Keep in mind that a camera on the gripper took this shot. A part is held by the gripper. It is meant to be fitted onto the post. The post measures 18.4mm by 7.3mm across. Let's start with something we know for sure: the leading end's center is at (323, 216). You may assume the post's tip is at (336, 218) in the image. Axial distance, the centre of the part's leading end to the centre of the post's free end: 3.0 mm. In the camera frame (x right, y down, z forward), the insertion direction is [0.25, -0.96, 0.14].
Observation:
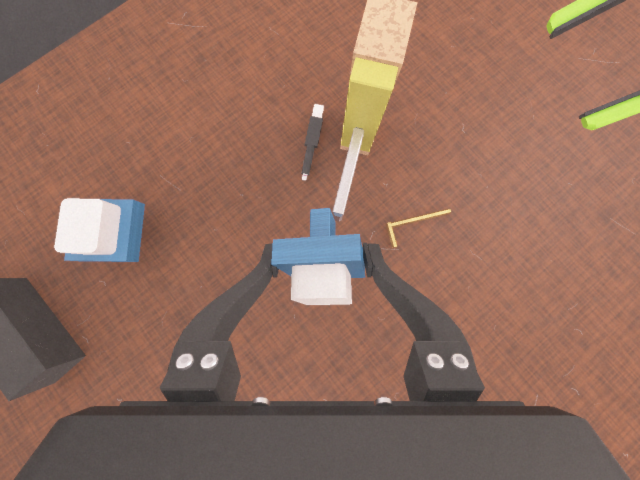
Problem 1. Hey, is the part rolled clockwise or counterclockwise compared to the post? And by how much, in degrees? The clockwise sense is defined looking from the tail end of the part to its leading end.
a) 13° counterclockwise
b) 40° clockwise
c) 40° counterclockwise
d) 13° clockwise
a
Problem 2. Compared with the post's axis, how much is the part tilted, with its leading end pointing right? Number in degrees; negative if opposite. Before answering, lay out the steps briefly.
Leading end at (323, 216)
50 mm back along its center line: (323, 298)
If it were straight, that would be at (302, 296)
The difference has a component of 20.9 px right
At about 1.75 px/mm, that's 20.9 / 1.75 = 11.9 mm
Its tail end leans asin(11.9 / 50) = 14° that way, so its leading end points left
Final answer: -14
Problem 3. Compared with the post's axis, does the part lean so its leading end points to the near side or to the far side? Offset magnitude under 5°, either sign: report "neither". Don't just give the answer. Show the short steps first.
If it were straight, the part would be seen about 78° from end-on
It's seen about 66° from end-on
Its tail end leans 78 - 66 = 12° to the near side, so its leading end points to the far side
Final answer: Far side
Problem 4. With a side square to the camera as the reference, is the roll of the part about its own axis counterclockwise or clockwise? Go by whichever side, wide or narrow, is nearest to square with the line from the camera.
Counterclockwise
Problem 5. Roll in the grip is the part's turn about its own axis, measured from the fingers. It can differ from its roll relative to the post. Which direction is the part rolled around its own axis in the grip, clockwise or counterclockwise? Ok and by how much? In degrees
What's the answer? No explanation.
11° counterclockwise
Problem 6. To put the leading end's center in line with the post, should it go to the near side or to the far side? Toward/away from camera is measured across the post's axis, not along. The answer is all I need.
Far side
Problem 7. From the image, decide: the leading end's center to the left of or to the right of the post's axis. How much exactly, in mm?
8.5 mm left
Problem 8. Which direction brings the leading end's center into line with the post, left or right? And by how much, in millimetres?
8.5 mm right
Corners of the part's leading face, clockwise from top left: (309, 209), (329, 207), (335, 222), (318, 223)
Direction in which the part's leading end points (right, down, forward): [0.00, -0.95, 0.33]
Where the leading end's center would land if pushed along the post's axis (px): (324, 211)
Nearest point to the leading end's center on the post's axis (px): (335, 223)
